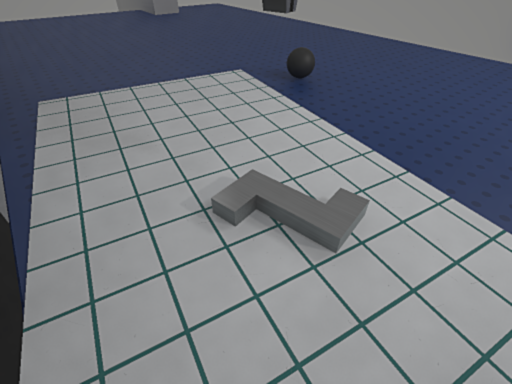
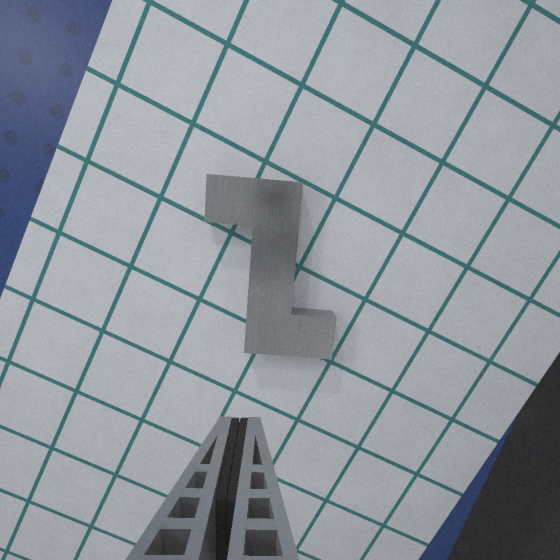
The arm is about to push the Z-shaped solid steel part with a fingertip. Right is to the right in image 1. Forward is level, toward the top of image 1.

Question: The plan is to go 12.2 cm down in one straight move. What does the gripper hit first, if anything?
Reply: Nothing
